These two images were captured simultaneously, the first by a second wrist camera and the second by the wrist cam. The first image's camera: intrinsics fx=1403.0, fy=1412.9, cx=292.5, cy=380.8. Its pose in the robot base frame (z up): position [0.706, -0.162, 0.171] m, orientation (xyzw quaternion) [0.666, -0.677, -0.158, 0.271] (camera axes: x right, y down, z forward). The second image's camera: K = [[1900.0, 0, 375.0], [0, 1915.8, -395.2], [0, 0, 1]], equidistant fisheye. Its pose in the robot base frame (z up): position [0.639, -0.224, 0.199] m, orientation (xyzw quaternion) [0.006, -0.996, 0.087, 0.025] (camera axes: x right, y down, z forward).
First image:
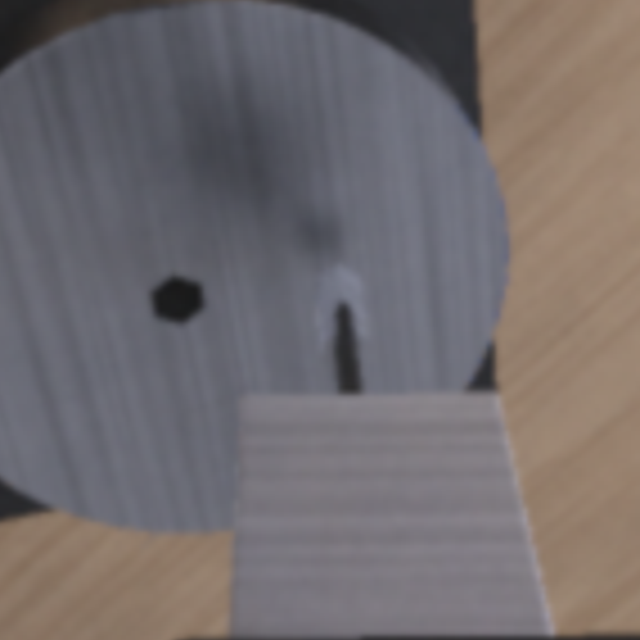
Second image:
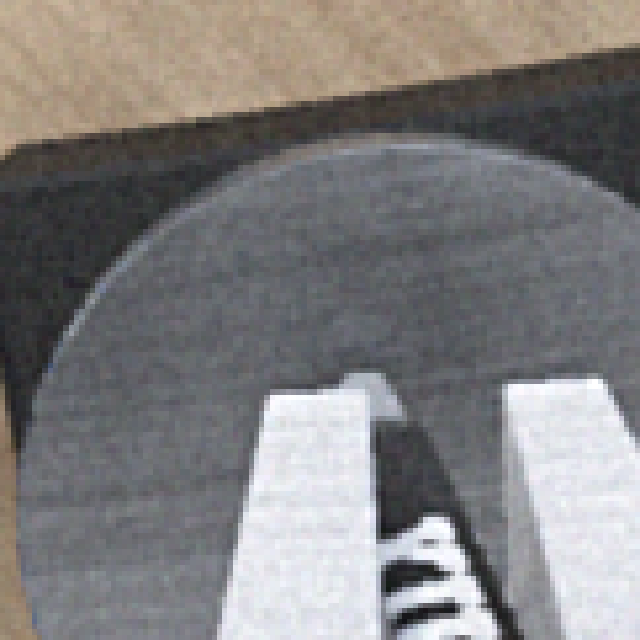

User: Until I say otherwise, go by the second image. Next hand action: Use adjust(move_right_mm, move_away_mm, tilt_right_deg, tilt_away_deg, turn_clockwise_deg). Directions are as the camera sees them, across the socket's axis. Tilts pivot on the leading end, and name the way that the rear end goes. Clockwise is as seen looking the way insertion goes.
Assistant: adjust(0.7, 16.4, -4, -7, -6)
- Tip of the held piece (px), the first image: (338, 285)
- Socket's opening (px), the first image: (177, 300)
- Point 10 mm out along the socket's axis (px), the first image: (186, 354)
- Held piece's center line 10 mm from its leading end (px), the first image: (345, 347)
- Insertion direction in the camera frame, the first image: [-0.16, -0.57, 0.80]
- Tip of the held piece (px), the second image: (363, 399)
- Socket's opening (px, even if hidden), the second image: (405, 569)
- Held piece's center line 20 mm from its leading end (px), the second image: (402, 496)
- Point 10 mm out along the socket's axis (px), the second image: (414, 609)
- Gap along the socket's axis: 4.9 mm
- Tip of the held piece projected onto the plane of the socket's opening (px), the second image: (360, 385)
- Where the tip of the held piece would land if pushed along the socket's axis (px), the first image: (329, 260)
